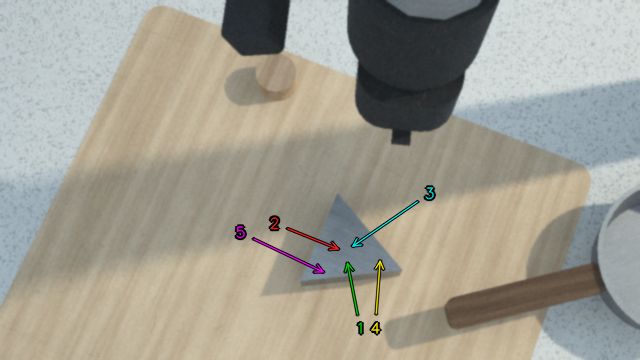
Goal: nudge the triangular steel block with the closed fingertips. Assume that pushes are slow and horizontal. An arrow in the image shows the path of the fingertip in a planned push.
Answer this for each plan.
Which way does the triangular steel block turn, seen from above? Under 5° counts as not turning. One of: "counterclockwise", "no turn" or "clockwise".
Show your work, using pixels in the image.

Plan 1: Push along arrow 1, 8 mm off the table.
Center of mass: (346, 250)
Path: (357, 314) to (347, 263)
The line of the push goes through the center of mass.
That leaves almost no lever to turn it.
Answer: no turn
